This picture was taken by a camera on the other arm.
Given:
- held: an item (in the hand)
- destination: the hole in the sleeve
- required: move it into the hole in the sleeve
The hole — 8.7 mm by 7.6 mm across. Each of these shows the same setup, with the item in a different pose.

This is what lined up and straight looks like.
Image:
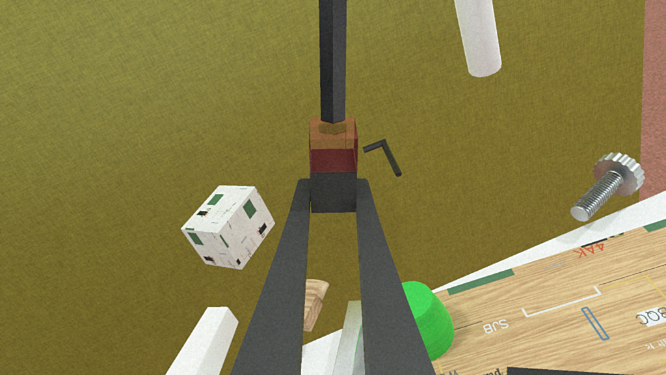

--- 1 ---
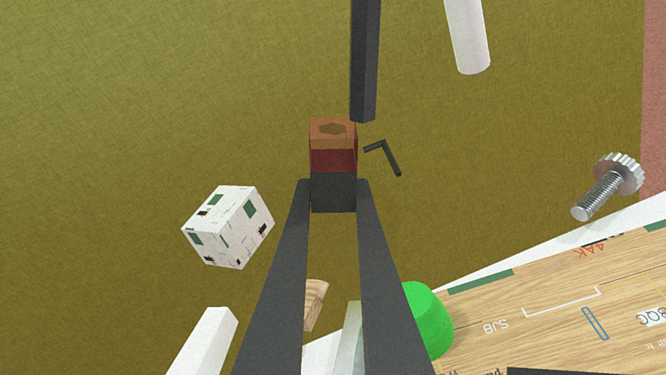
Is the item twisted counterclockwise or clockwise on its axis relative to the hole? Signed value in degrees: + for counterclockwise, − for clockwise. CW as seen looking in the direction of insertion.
3
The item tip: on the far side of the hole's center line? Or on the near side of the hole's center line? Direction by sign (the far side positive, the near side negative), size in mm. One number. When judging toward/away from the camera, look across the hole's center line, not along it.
-4.2
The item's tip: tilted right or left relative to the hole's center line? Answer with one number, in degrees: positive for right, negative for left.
0
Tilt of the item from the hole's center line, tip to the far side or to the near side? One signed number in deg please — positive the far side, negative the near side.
0
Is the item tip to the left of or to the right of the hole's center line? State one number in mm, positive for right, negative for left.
8.1
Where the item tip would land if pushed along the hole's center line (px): (361, 134)
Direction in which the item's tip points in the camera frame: [0.00, 0.85, 0.53]
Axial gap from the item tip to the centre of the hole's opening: 4.8 mm

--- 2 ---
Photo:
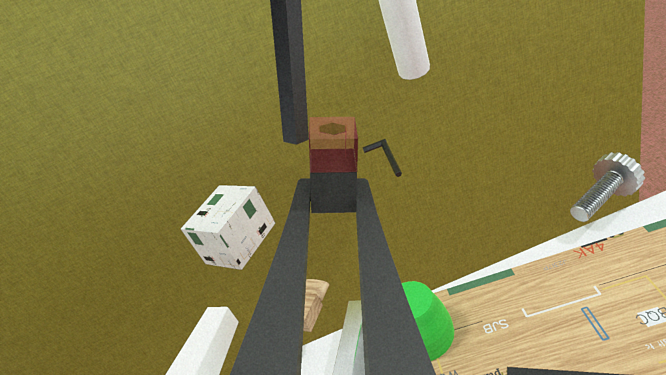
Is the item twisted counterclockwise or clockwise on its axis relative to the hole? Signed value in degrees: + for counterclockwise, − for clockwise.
6
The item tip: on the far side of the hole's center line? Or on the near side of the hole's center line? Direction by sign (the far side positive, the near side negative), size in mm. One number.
-7.4
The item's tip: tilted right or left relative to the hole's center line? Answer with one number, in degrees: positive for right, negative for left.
1
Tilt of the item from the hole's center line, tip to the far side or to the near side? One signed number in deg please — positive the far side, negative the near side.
6
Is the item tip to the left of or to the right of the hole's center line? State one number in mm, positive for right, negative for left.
-10.5
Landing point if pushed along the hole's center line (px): (295, 139)
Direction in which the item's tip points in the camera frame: [0.02, 0.79, 0.61]
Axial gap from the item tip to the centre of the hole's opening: 0.5 mm

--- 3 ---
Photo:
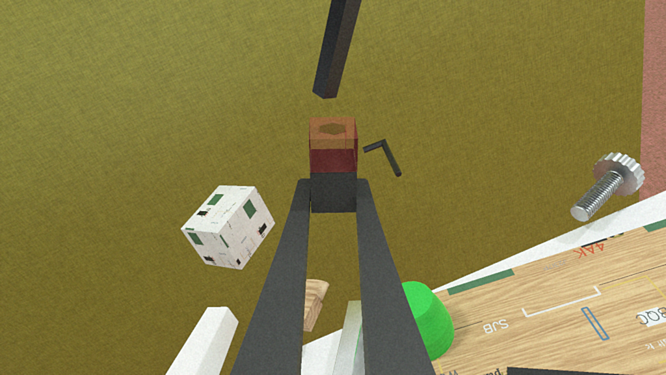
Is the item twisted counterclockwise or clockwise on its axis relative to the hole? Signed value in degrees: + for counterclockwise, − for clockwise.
-7
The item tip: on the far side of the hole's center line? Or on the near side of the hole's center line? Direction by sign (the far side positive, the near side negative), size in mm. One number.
1.4
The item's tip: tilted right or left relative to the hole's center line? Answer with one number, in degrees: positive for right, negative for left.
-12
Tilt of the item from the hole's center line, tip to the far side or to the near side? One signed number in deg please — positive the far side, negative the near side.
16
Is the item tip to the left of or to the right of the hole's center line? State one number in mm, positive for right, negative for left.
-2.2
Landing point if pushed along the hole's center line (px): (325, 125)
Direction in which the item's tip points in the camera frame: [-0.20, 0.66, 0.73]
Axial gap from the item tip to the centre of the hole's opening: 10.2 mm
